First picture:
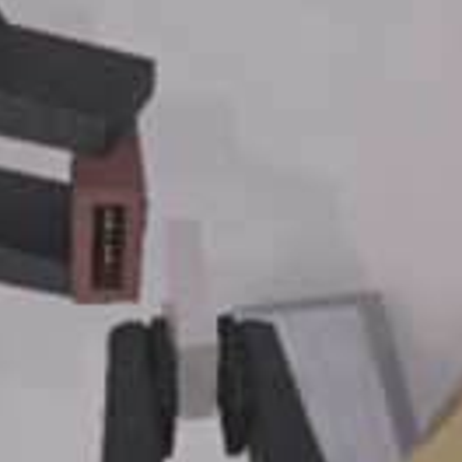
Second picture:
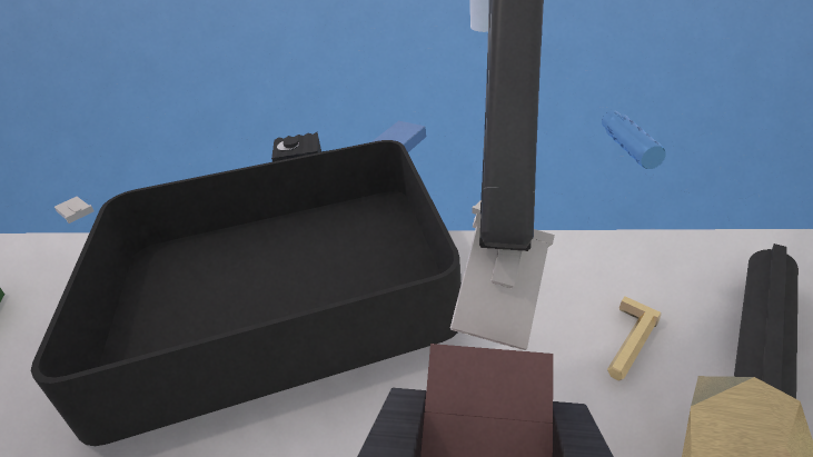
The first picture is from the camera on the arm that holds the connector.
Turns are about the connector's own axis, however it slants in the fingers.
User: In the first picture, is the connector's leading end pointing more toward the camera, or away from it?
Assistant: away
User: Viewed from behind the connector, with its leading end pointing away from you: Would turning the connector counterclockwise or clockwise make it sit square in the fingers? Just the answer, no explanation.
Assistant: clockwise
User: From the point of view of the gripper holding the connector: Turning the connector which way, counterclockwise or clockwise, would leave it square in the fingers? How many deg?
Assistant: 5° clockwise
